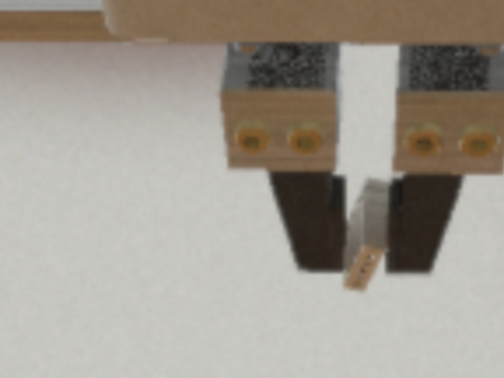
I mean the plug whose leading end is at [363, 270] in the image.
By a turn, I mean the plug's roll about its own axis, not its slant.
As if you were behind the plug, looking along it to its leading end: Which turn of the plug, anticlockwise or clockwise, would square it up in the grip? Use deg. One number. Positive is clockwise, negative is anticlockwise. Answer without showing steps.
16

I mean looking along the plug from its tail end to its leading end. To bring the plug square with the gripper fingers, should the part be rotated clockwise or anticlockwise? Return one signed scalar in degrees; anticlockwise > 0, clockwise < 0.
-16

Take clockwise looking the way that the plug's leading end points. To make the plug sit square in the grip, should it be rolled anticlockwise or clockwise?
clockwise

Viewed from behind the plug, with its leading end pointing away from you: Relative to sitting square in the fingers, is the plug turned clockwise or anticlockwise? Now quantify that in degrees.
16° anticlockwise
